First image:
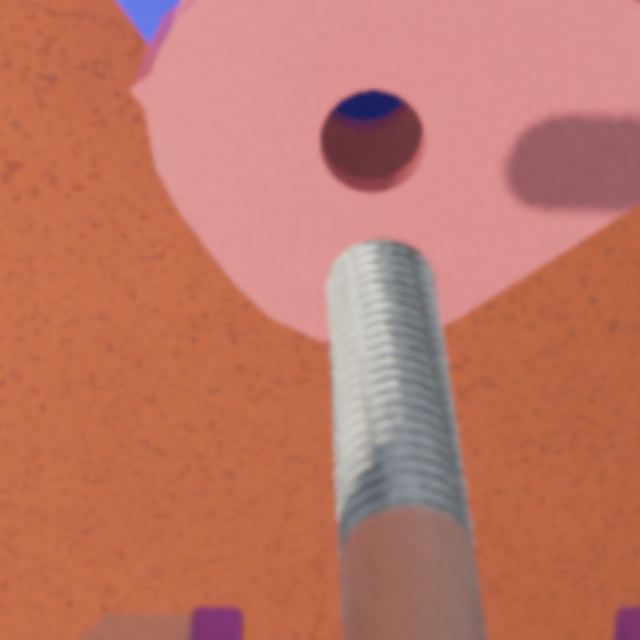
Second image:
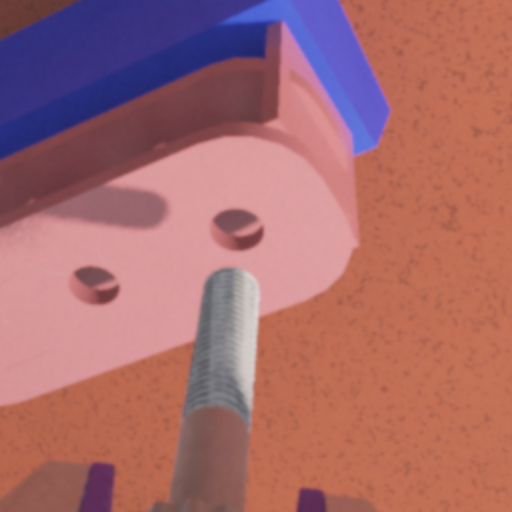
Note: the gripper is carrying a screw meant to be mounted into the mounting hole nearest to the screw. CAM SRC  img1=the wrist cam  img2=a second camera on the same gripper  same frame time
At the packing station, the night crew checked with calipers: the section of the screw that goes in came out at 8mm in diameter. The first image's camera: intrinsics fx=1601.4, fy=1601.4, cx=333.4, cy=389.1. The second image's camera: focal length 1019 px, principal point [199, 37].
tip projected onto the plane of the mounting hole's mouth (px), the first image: [373, 202]
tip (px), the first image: [381, 282]

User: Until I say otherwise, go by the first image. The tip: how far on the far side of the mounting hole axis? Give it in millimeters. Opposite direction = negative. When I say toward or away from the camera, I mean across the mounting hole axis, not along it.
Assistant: +5

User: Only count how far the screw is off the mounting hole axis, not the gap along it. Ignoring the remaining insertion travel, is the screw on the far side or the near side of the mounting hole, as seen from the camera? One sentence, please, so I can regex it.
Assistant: It is on the far side.
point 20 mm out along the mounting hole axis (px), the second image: [228, 324]

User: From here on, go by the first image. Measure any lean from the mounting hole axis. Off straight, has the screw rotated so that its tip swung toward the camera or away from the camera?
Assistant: Toward the camera

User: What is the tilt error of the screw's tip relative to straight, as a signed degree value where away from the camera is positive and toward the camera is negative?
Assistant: -12°
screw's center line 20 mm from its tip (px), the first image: [397, 455]
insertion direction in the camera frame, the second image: [0.09, -0.49, 0.87]
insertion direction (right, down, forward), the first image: [-0.01, -0.41, 0.91]
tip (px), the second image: [231, 290]
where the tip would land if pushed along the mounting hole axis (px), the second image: [238, 204]
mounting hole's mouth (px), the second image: [236, 230]
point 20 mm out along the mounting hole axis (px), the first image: [380, 219]
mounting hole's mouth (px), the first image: [372, 141]
